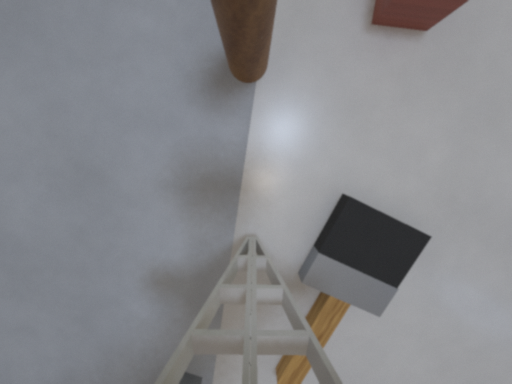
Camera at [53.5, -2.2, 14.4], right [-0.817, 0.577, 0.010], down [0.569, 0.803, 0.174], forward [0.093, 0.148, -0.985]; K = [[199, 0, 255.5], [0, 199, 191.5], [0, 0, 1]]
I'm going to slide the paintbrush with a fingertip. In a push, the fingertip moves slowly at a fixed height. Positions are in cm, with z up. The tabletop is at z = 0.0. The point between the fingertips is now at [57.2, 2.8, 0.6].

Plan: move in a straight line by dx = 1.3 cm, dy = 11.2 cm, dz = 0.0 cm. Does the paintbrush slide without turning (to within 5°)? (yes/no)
no

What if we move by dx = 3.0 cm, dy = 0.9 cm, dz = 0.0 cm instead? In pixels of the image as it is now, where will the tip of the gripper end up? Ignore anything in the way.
[226, 272]
